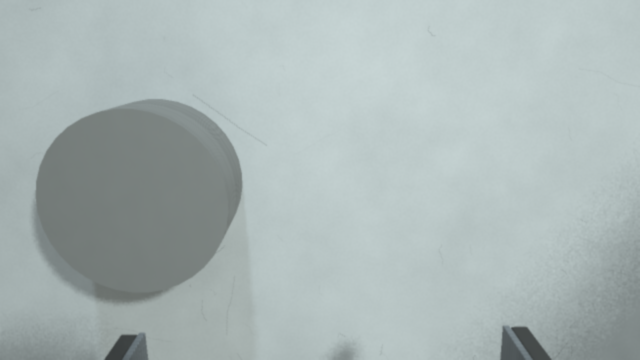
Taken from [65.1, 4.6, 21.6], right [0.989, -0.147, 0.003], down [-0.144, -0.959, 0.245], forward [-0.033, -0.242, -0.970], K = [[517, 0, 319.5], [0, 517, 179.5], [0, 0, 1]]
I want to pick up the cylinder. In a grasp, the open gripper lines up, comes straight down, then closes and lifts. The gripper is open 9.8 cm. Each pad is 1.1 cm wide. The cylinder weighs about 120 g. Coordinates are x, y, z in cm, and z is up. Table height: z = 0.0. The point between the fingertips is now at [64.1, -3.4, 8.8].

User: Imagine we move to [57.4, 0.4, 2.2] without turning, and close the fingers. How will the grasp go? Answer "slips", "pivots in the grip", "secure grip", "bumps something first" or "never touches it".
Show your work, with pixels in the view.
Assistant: Open fingertips: [11, 191] and [264, 186]
Their height above the table: 2.2 cm
Way in: clear.
The fingers overlap it by 1.5 cm from their tips.
Width at the pads: 6.8 cm
Once gripped, the pads press on it head-on.
Weight: about 120 g
Center of mass: [148, 191], 0.2 cm horizontally from the middle of where it's gripped
The pads can hold that.
Answer: secure grip

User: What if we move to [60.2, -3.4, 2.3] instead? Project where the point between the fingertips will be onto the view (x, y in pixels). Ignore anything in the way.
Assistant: [227, 269]

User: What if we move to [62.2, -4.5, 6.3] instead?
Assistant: [273, 343]

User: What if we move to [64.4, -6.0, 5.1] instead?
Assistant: [343, 353]

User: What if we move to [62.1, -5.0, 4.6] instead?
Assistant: [277, 329]
